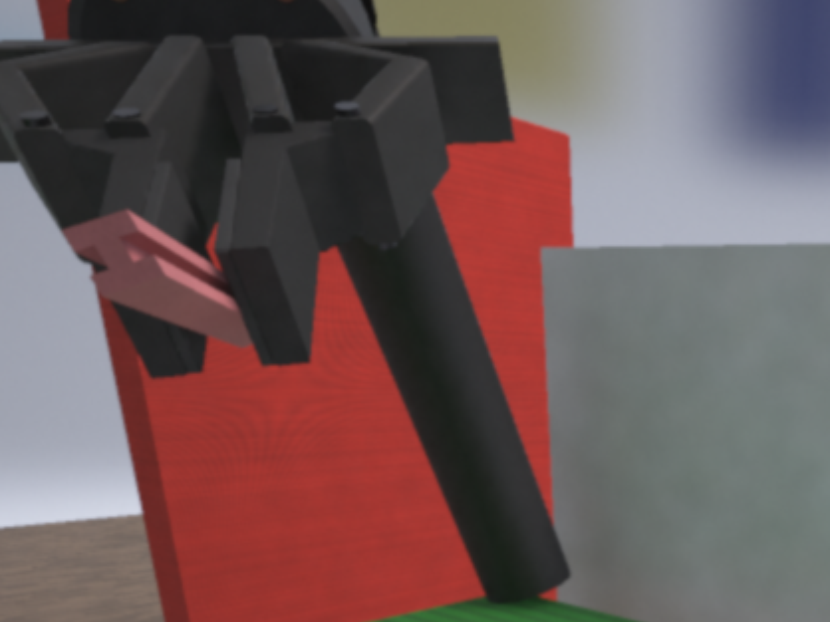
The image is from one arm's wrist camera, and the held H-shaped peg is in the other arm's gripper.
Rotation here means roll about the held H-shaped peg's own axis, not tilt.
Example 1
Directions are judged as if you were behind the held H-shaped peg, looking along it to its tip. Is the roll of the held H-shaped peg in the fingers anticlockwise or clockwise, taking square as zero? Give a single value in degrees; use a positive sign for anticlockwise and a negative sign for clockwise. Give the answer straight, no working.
-14

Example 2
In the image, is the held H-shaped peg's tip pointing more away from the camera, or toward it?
toward
